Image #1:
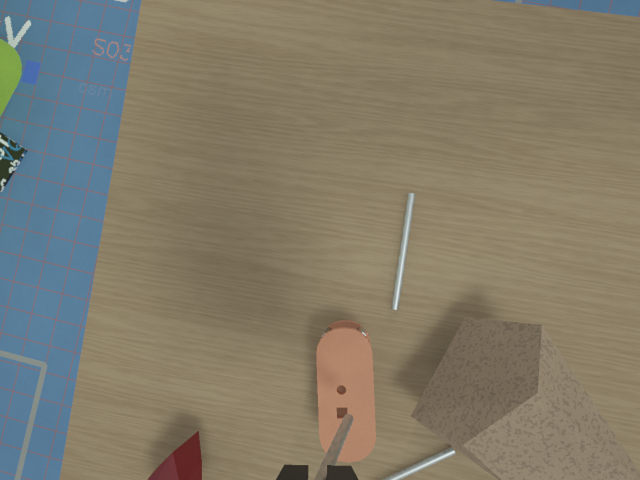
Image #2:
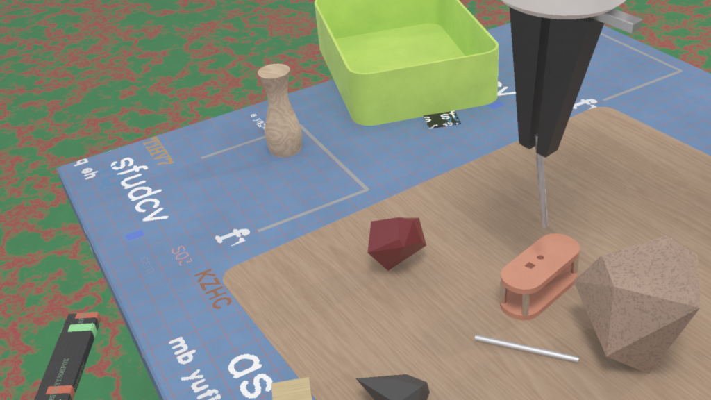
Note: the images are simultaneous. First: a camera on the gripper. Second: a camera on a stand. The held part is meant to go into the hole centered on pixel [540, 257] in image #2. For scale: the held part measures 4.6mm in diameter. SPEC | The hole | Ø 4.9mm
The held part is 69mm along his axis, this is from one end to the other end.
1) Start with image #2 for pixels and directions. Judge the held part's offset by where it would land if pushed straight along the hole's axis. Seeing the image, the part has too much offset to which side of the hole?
The right

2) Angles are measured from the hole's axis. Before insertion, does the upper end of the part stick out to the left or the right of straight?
left

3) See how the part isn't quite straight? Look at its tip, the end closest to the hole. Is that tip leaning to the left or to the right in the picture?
Right

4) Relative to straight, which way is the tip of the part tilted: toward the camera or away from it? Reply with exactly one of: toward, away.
toward

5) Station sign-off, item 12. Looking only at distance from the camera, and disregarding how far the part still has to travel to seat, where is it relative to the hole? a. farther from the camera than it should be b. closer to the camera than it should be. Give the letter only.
b

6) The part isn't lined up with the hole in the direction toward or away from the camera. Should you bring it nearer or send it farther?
Farther

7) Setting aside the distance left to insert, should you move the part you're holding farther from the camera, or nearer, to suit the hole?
Farther
